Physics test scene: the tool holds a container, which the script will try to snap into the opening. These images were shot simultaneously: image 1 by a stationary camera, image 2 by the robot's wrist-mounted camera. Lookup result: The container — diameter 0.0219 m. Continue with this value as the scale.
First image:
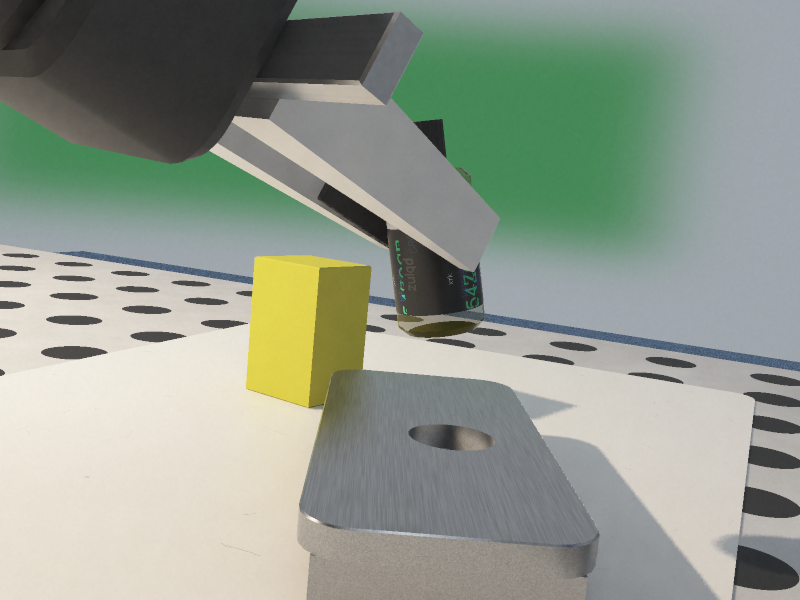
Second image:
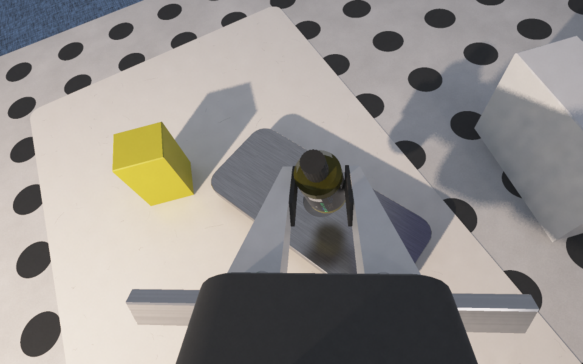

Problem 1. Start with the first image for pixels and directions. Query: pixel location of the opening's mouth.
[451, 436]
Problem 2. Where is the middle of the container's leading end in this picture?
[442, 329]
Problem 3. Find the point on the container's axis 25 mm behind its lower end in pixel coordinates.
[431, 230]
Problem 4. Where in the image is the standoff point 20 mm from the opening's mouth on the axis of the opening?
[459, 364]
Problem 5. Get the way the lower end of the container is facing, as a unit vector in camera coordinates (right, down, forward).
[0.11, 0.98, 0.18]
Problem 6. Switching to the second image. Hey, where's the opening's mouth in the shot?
[321, 200]
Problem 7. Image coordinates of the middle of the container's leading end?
[327, 194]
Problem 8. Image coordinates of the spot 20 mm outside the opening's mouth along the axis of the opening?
[319, 185]
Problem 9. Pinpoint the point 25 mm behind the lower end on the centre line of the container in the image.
[321, 180]
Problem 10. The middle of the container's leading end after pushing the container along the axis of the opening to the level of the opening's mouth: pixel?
[328, 216]
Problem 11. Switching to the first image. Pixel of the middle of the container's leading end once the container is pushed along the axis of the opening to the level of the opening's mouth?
[430, 447]
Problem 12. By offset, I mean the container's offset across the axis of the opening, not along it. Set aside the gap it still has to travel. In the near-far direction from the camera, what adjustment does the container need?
Move it farther from the camera.
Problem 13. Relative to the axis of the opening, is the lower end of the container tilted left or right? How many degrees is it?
12 degrees right
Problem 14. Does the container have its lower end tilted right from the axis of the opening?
Yes
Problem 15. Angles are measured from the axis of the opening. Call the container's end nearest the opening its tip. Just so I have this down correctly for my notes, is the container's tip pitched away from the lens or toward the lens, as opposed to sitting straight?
Away
